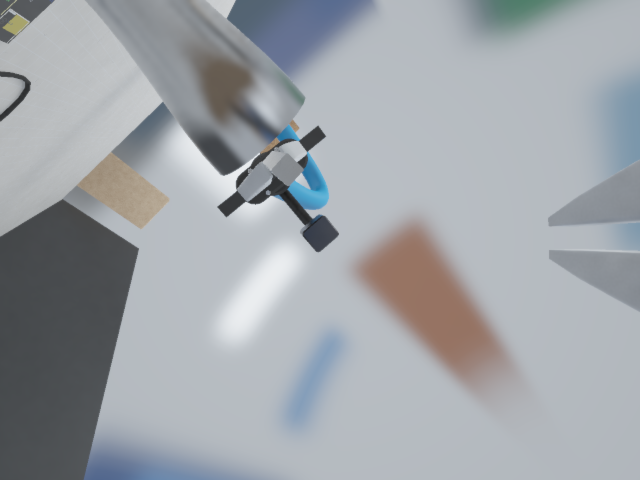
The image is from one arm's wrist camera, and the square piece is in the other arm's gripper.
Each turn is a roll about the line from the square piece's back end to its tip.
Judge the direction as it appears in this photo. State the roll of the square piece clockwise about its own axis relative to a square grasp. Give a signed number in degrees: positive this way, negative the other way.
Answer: -9
